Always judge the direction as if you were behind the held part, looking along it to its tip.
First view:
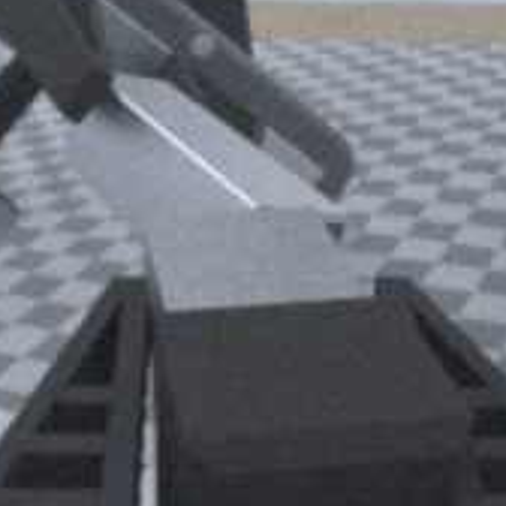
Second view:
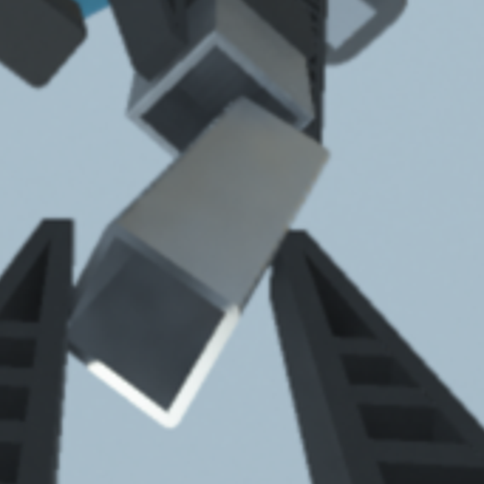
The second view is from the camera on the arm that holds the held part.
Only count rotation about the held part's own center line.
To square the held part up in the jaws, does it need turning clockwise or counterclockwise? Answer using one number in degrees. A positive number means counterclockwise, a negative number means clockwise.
+25
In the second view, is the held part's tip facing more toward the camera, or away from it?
Away
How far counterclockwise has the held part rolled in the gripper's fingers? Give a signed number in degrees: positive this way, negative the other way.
-25
